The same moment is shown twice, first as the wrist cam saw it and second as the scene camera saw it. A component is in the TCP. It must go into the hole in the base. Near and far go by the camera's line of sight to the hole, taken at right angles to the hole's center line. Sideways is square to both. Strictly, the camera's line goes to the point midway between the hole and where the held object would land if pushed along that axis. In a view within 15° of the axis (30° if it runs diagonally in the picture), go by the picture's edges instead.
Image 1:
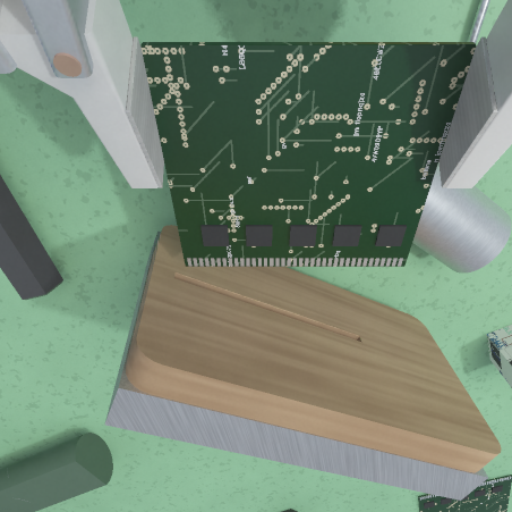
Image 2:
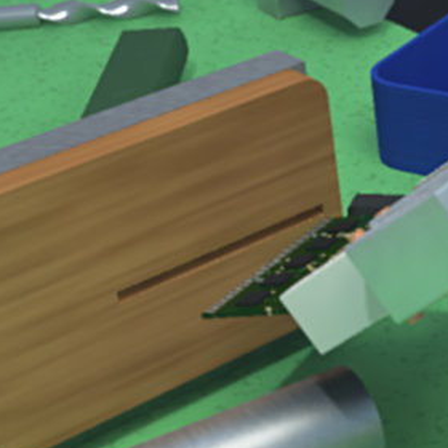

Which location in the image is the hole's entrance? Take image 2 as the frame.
[225, 251]
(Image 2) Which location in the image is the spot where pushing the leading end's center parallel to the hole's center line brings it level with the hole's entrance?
[231, 243]
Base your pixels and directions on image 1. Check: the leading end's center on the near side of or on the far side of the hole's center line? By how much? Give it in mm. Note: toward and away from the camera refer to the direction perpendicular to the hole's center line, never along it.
2.7 mm to the near side
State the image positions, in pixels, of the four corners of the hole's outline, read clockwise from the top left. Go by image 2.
[117, 292], [322, 204], [323, 214], [119, 303]
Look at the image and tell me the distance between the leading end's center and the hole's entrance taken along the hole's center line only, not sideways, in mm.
20.4
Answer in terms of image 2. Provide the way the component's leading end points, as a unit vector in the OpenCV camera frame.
[-0.89, 0.02, 0.46]
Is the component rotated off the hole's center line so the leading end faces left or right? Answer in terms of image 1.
right
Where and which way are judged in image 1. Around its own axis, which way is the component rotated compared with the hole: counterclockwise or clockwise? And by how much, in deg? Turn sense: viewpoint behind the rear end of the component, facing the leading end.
3° clockwise
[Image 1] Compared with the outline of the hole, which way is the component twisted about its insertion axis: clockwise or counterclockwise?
It's twisted clockwise.
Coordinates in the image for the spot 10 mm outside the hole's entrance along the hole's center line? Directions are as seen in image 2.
[242, 262]
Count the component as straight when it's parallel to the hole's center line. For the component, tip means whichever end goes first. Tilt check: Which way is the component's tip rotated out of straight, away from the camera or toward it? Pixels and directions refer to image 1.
The tip is rotated 23° away from the camera.
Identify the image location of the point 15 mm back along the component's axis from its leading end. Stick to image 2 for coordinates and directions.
[307, 262]
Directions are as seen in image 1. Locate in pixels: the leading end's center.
[294, 265]
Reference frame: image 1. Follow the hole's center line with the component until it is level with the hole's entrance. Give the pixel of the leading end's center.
[269, 310]
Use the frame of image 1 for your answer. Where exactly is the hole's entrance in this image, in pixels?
[275, 309]
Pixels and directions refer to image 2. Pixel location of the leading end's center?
[267, 265]
